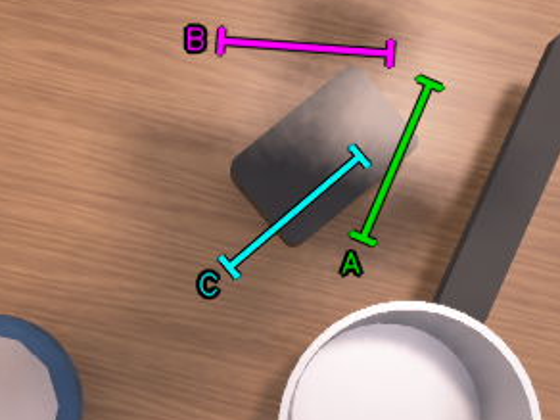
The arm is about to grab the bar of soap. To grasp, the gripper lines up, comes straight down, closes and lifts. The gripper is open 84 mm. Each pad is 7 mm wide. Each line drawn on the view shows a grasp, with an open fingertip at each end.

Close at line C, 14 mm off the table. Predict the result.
A finger hits the bar of soap on the way in.
